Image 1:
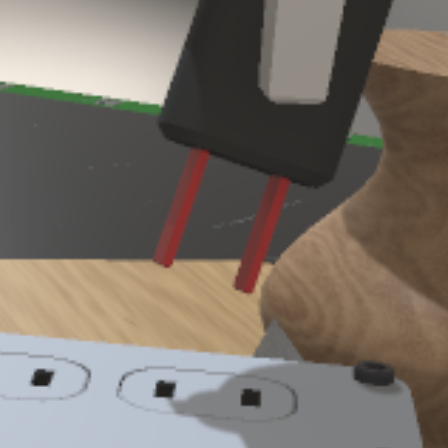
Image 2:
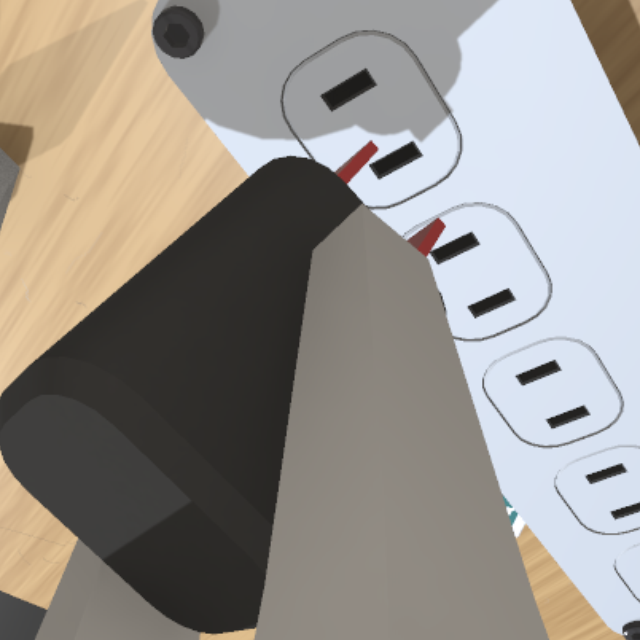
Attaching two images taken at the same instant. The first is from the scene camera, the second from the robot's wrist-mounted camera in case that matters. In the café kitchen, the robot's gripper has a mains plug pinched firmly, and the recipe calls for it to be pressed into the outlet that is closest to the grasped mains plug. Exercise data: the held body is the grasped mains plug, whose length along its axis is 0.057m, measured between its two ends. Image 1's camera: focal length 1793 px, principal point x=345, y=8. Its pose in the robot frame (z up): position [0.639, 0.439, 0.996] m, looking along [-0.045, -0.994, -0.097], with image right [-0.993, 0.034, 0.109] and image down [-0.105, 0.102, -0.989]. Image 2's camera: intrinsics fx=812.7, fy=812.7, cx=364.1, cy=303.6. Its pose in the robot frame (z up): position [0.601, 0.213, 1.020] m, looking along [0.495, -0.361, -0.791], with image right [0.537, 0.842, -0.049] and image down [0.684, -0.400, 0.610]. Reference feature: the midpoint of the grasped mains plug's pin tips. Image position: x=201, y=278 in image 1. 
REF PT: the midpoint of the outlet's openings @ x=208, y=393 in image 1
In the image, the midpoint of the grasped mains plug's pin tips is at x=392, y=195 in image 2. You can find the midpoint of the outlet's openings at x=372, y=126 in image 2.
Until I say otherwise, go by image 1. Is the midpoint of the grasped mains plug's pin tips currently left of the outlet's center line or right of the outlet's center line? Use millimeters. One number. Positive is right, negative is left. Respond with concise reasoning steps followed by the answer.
Tip at x=201, y=278, outlet at x=208, y=393
Gap along the axis ≈ 17.7 mm
Pushed straight in, it lands at x=189, y=396
Its miss has a component of 18.4 px left
Scale that way ≈ 6.84 px/mm
Offset = 18.4 / 6.84 = 2.7 mm
Answer: -2.7

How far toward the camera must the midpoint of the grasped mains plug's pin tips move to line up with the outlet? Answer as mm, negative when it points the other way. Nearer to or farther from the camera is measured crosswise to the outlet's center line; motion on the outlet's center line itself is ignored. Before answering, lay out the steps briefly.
Image 1: tip at x=201, y=278, outlet at x=208, y=393
Image 2: tip at x=392, y=195, outlet at x=372, y=126
Let g be the gap along the axis, d the offset away from image 1's camera, and s the offset to the right in image 1
s ≈ -2.7 mm
In image 1 it looks 16.2 mm out along the axis: 0.95 g + 0.31 d = 16.2
In image 2 it looks 3.4 mm across the axis (right is positive): -0.79 d - 0.61 s = 3.4
Solving: g = 17.8 mm, d = -2.2 mm
Answer: -2.2

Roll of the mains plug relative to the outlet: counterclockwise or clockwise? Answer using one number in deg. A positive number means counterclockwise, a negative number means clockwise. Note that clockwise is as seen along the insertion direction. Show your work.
Across its tip, its midline runs from x=156, y=264 to x=246, y=293
Matched to the outlet, that would run from x=155, y=263 to x=248, y=294
So it's rolled about 14° counterclockwise
Answer: 14

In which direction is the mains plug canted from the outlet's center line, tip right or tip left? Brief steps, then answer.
Tip at x=201, y=278
20 mm back along its center line: x=246, y=148
If it were straight, that would be at x=215, y=144
The difference has a component of 30.5 px right
At about 6.9 px/mm, that's 30.5 / 6.9 = 4.4 mm
Its tail end leans asin(4.4 / 20) = 13° that way, so its tip points left
Answer: Left

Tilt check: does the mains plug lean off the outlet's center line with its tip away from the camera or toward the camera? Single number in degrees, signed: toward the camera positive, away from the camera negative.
14

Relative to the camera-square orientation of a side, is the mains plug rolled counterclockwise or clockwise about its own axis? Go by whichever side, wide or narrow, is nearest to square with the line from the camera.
Counterclockwise

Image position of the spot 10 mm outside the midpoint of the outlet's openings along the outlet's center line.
x=215, y=327

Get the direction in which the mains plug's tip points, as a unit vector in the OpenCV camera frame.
[-0.31, 0.94, -0.15]

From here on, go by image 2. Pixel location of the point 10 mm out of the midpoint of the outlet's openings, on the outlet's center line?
x=369, y=159

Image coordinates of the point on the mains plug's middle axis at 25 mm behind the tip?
x=312, y=297

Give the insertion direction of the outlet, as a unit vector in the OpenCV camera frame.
[0.05, -0.61, 0.79]

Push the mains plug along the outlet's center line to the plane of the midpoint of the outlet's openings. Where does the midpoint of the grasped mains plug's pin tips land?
x=395, y=133
